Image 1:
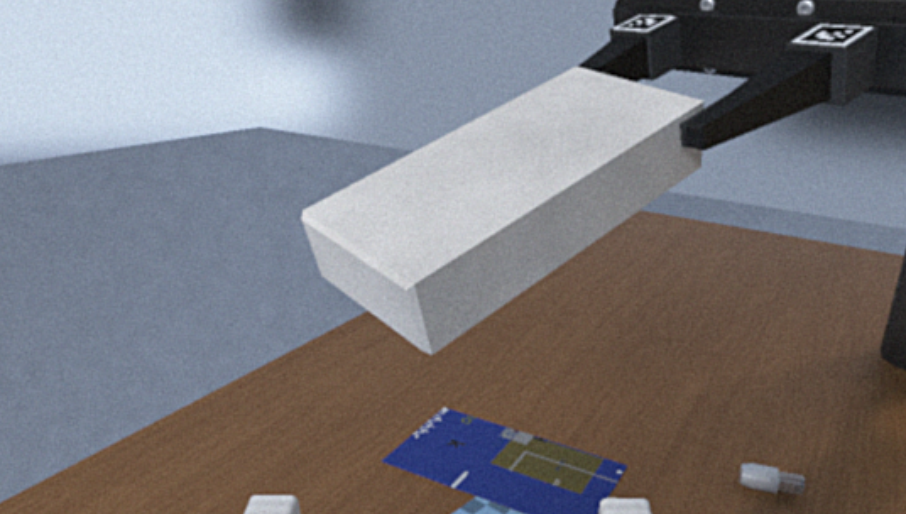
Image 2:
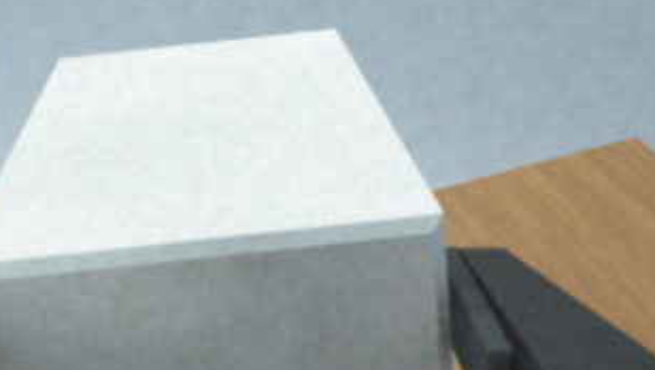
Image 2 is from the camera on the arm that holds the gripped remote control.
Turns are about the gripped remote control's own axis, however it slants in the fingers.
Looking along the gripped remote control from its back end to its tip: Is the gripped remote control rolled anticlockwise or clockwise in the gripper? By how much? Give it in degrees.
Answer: anticlockwise, 6°

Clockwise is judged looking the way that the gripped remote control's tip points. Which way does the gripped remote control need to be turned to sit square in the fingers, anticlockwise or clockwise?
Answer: clockwise
